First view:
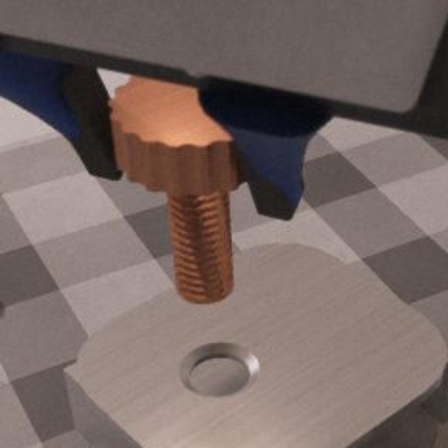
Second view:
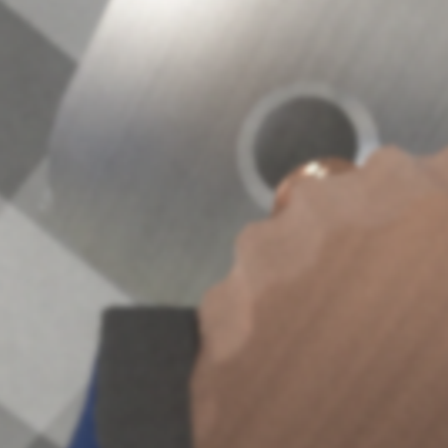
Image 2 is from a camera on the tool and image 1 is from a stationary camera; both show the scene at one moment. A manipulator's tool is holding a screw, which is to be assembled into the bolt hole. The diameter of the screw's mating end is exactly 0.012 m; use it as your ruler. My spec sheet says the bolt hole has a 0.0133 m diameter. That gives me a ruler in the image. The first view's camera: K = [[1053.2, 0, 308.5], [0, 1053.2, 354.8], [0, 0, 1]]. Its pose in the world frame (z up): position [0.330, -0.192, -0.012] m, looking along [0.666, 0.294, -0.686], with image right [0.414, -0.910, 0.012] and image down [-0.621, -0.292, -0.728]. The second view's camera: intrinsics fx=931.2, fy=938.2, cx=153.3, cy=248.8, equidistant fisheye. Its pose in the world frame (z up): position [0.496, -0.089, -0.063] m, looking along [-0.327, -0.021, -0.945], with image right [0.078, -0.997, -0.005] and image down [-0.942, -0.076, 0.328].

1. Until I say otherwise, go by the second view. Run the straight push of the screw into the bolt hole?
No. Shift the screw 1.6 mm to the right and 0.8 mm toward the top of the picture. Then guide it straight in.
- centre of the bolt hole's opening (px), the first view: (219, 369)
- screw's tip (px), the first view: (204, 287)
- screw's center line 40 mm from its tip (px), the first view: (192, 110)
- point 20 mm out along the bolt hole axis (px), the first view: (214, 298)
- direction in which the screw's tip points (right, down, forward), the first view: [-0.01, 0.73, 0.69]
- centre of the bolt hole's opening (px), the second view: (308, 152)
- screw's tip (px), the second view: (329, 216)
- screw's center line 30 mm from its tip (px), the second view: (405, 351)
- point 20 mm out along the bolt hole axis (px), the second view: (339, 199)
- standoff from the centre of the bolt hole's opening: 23.2 mm
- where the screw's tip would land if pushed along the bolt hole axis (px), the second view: (295, 159)
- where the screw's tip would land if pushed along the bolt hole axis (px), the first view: (210, 370)
